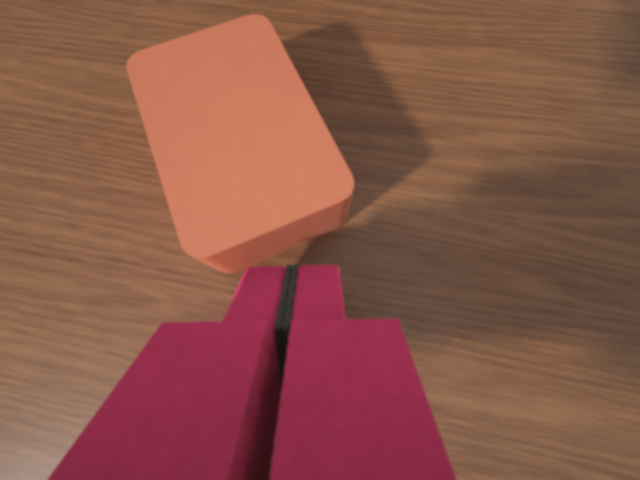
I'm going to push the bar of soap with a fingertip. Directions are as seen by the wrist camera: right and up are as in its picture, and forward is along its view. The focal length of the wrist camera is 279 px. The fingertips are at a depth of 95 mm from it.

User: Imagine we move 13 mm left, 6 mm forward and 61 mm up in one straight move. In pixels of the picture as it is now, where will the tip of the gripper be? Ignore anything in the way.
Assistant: (261, 124)

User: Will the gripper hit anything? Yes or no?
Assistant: Yes

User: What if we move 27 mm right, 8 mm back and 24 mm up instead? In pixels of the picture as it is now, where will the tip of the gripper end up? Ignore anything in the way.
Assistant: (377, 223)

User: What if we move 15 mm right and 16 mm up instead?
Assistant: (338, 248)
